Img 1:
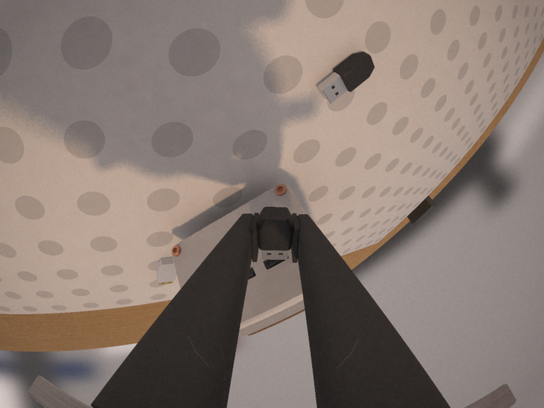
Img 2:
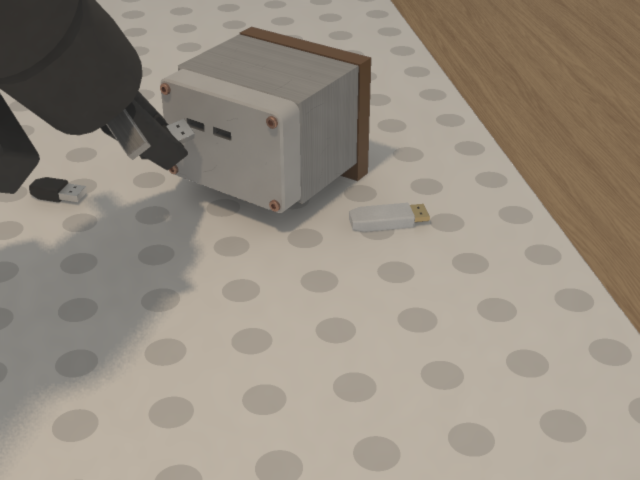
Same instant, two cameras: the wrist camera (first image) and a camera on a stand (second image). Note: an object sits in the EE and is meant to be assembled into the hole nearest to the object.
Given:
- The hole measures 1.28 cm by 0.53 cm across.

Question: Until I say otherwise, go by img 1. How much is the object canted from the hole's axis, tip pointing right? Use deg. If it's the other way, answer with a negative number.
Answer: -16

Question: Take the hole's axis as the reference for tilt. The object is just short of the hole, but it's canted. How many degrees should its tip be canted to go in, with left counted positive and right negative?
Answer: -16°

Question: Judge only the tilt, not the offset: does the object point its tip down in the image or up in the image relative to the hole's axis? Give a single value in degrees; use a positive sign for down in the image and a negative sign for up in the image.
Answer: 16

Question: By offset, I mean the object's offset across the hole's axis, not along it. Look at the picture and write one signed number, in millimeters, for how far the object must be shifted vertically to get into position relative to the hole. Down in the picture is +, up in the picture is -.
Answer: +1 mm

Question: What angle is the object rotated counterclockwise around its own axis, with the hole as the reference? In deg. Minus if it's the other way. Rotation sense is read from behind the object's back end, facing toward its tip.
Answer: -24

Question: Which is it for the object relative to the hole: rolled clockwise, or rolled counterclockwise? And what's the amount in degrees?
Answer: clockwise, 24 degrees
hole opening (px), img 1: (275, 259)
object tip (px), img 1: (274, 255)
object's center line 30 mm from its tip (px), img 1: (275, 216)
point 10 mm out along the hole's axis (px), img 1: (269, 255)
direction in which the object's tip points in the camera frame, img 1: [0.00, 0.68, 0.74]
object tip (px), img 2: (189, 128)
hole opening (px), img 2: (195, 124)
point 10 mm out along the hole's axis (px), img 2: (183, 131)
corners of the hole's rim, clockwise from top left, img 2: (186, 117), (204, 123), (204, 132), (187, 126)
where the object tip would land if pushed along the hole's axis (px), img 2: (194, 125)
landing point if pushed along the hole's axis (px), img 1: (277, 257)
